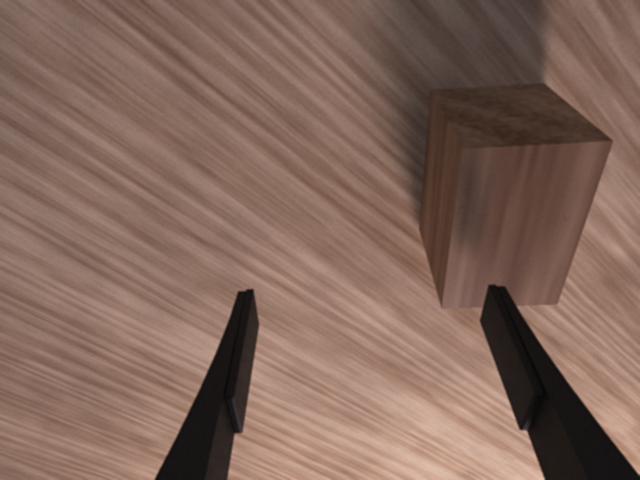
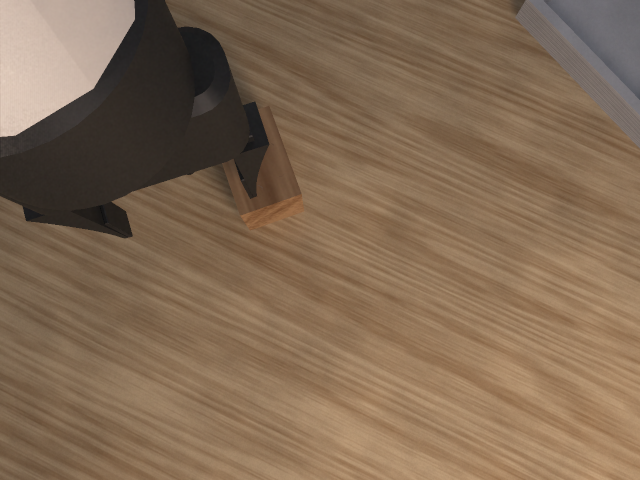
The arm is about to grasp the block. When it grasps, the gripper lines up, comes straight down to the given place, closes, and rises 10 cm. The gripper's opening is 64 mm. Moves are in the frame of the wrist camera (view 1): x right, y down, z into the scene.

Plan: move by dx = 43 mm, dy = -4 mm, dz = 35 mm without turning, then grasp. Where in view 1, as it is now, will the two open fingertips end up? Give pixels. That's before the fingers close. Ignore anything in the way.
[389, 282] and [569, 278]

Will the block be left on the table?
Yes

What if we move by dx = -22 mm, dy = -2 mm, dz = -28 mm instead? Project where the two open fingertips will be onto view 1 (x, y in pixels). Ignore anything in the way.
[140, 316] and [427, 311]

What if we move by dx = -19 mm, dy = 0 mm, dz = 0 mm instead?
[189, 306] and [415, 302]

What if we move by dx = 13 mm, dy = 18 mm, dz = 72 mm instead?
[309, 324] and [455, 321]

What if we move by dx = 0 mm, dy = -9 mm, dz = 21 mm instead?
[265, 269] and [460, 265]

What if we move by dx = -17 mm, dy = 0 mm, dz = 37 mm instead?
[224, 291] and [399, 288]
